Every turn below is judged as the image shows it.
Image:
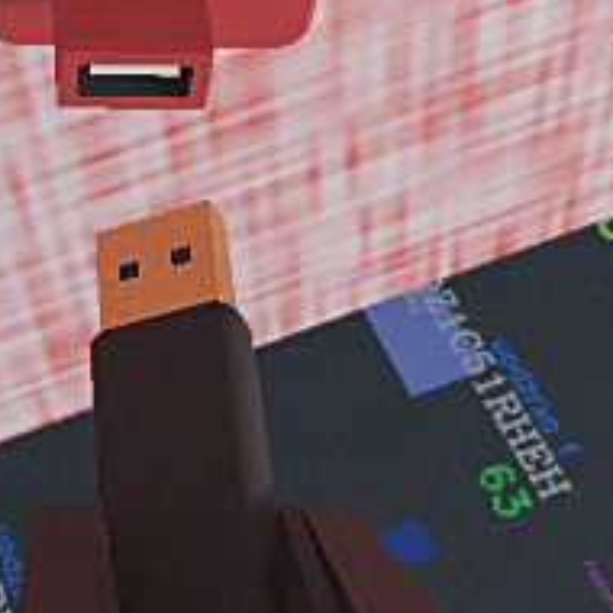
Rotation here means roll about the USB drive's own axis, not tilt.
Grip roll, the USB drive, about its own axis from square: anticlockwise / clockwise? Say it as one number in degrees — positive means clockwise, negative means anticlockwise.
-28.9
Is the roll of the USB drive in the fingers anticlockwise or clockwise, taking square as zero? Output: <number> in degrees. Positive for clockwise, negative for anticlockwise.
-28.9
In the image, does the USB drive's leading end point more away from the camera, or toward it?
away
